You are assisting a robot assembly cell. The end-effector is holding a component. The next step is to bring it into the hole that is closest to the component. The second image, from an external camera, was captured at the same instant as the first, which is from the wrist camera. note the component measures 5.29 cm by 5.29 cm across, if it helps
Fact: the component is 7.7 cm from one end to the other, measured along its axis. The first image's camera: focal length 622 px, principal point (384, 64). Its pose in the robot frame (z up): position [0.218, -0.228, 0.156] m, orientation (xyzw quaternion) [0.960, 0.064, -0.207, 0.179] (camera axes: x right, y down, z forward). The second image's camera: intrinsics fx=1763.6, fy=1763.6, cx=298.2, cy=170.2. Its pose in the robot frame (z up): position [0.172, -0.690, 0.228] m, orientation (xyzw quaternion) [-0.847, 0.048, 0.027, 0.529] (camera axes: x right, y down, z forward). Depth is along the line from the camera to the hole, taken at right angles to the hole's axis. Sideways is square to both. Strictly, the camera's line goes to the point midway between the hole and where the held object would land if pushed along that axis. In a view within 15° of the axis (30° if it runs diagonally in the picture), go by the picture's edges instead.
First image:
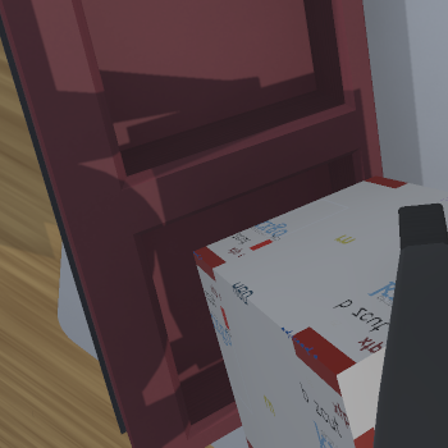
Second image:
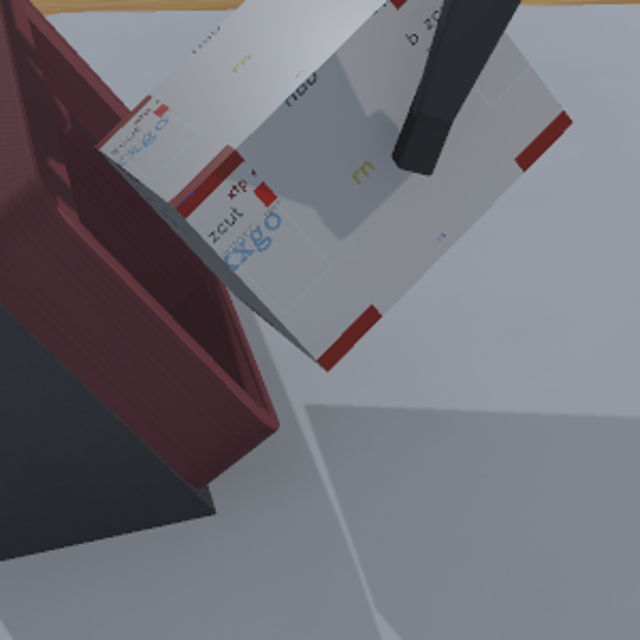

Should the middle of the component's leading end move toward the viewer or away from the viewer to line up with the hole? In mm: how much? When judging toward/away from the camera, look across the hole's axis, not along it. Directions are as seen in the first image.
6 mm toward
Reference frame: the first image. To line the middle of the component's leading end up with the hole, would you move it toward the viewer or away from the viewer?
toward
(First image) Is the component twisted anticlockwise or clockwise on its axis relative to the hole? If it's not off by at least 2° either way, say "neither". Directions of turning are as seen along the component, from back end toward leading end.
neither
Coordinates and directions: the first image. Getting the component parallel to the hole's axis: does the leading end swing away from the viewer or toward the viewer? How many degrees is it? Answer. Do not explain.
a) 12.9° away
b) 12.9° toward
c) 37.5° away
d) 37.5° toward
b
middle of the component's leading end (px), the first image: (317, 304)
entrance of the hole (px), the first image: (277, 288)
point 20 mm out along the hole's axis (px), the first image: (311, 328)
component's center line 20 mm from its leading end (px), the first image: (352, 328)
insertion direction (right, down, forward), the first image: [-0.56, -0.20, 0.81]
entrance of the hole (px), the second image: (154, 253)
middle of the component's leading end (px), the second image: (207, 256)
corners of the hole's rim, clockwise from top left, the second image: (56, 113), (211, 277), (259, 403), (85, 224)
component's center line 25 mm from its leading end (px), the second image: (288, 176)
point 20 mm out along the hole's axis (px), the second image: (225, 197)
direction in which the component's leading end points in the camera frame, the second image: [-0.70, 0.70, -0.13]
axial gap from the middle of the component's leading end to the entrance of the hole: 9 mm
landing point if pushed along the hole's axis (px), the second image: (176, 281)
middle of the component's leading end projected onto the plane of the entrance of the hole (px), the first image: (301, 288)
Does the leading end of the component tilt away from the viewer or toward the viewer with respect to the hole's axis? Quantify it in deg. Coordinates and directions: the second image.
12.7° toward
